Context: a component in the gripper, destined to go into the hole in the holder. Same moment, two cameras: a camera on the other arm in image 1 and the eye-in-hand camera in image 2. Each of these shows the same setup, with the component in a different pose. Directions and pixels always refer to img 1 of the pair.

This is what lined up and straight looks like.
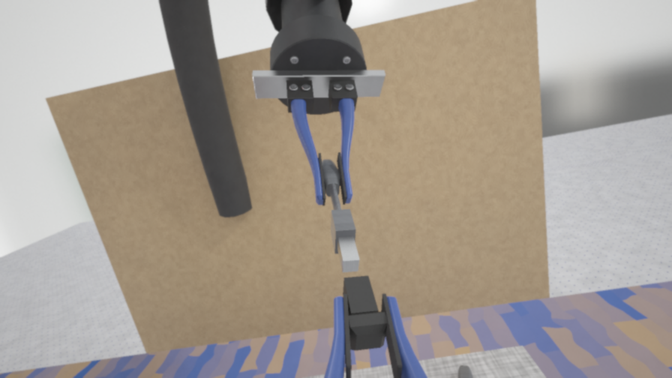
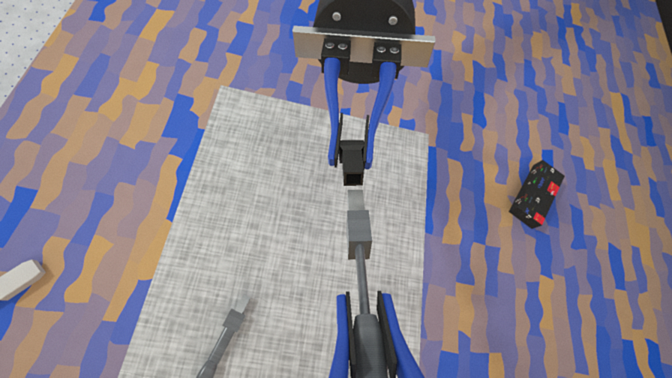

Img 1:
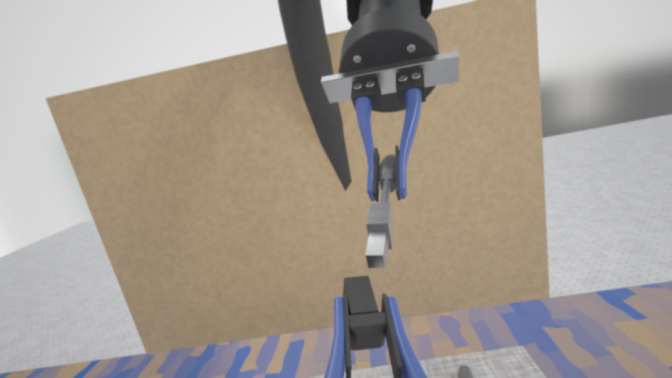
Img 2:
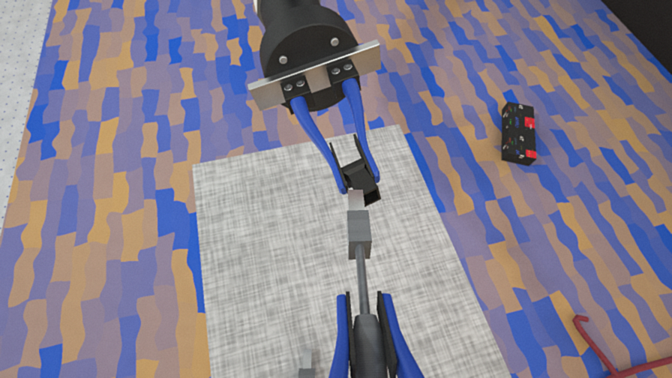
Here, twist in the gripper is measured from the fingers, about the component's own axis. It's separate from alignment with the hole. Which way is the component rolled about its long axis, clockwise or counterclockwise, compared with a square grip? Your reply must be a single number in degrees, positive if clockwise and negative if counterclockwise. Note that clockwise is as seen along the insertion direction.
-1
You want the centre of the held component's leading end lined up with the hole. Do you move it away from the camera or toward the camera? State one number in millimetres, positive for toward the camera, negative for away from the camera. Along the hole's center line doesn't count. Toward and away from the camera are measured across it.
-7.2
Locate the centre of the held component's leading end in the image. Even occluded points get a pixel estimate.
(375, 261)
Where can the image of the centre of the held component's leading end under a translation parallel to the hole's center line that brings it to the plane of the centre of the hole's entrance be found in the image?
(376, 266)
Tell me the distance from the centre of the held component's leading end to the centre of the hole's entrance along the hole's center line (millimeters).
2.3 mm

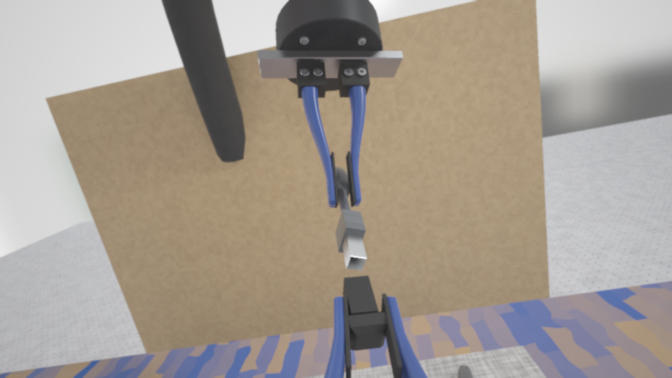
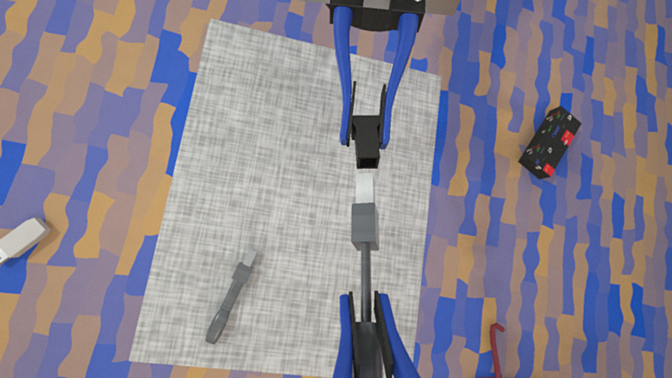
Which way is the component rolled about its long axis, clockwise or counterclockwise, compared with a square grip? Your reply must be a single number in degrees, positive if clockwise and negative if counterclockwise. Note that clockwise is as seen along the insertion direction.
-13
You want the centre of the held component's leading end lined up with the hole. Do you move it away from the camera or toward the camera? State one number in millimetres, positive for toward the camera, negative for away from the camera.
-2.2
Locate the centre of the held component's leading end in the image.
(356, 263)
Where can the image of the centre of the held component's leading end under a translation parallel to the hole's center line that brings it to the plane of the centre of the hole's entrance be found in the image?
(360, 279)
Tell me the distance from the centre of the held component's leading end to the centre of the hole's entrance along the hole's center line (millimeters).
8.6 mm
